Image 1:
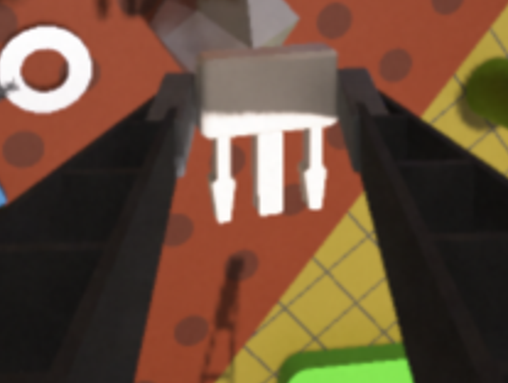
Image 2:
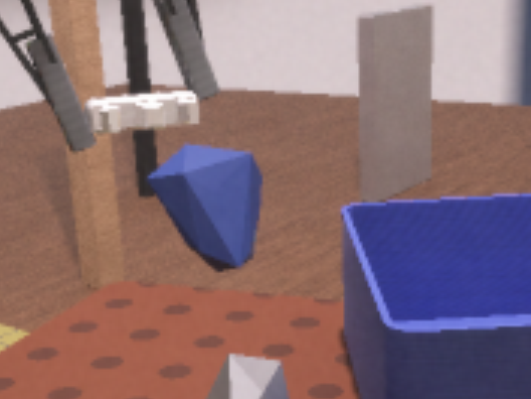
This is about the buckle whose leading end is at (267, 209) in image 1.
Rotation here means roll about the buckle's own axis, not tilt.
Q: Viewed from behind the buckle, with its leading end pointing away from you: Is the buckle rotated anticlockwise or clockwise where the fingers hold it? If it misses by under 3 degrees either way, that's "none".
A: Anticlockwise

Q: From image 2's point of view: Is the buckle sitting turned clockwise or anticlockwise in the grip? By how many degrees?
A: 16.4 degrees clockwise

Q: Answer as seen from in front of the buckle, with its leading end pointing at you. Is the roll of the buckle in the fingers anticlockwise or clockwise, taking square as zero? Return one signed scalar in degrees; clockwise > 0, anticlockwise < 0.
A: 16.4

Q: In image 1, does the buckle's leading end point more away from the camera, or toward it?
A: Away
